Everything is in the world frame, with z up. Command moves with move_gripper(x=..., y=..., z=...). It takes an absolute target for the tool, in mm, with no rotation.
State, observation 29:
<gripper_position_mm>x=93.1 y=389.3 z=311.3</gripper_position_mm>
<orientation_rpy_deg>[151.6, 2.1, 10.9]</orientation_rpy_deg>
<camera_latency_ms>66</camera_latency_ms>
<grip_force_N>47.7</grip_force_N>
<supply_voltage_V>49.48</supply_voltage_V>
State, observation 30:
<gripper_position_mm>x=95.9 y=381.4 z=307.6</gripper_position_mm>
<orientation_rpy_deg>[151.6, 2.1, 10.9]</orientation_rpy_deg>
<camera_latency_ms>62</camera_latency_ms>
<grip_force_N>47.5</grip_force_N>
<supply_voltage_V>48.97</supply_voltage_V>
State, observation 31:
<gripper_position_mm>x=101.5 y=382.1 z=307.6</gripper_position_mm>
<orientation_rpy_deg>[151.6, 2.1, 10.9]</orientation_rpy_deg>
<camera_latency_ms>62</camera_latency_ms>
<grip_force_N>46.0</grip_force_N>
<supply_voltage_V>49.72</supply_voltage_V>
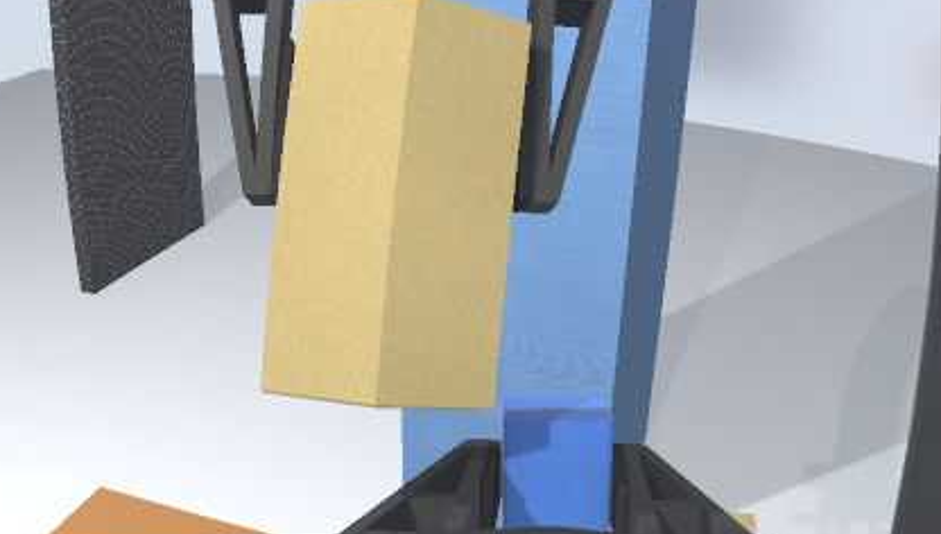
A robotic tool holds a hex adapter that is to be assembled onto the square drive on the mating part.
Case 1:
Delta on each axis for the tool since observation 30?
x=5.6 y=0.7 z=0.0
